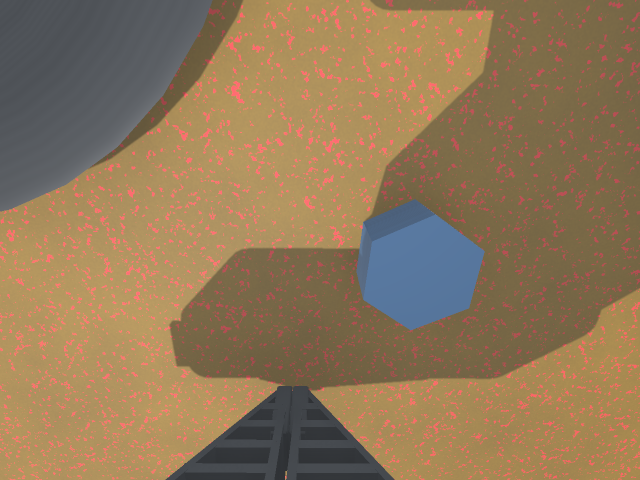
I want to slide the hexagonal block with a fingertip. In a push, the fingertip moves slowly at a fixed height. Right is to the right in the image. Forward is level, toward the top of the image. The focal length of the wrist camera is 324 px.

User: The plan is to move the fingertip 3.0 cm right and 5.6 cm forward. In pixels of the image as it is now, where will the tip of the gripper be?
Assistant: [383, 263]

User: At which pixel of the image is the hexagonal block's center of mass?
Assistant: [413, 262]

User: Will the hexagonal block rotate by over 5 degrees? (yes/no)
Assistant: yes

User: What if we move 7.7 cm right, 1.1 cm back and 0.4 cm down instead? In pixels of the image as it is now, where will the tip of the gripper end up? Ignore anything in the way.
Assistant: [491, 416]

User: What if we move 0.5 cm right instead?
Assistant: [308, 403]

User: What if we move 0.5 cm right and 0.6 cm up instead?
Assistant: [305, 417]
